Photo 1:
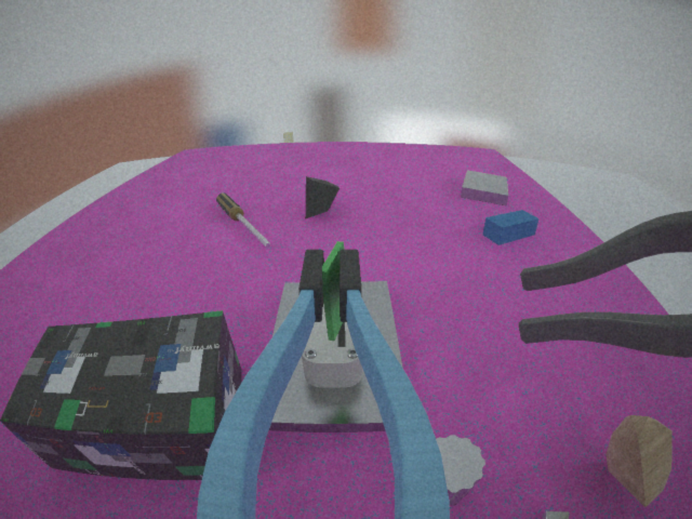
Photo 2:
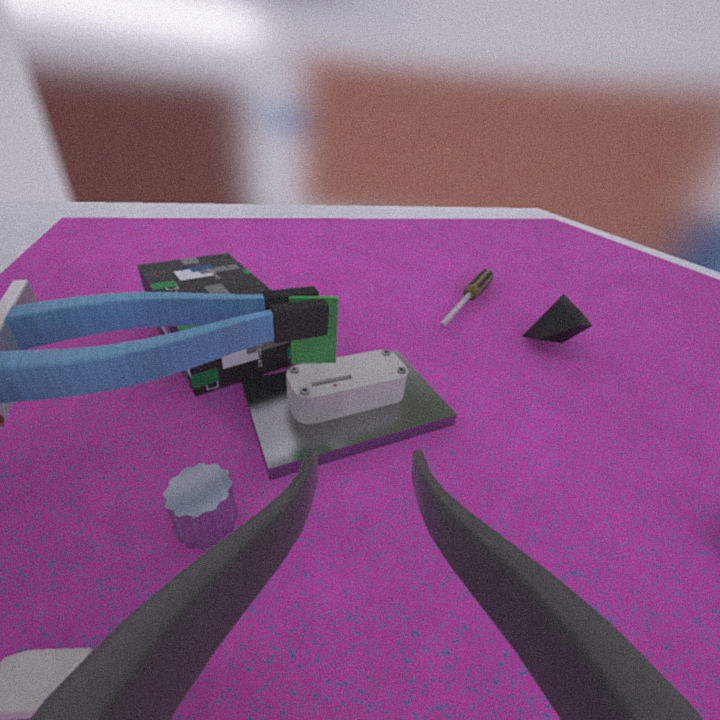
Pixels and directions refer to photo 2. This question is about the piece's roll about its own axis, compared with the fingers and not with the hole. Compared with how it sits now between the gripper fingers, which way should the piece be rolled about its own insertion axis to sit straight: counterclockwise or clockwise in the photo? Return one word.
counterclockwise
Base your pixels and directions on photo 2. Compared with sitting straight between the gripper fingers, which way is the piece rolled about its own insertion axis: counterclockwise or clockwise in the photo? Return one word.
clockwise
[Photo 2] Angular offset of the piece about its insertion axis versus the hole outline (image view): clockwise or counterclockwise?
clockwise
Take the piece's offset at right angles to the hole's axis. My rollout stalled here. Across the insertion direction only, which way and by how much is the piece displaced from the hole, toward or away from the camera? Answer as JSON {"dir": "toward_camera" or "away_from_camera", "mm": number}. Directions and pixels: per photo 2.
{"dir": "toward_camera", "mm": 3.1}
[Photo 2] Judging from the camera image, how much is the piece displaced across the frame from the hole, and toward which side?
10.4 mm toward the left
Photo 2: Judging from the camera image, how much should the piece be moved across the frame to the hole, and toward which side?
10.4 mm toward the right
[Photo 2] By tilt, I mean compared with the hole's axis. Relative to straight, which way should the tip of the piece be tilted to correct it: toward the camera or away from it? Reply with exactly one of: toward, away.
away
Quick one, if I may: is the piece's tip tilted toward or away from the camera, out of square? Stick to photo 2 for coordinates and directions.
Toward
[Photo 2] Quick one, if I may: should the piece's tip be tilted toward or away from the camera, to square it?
Away
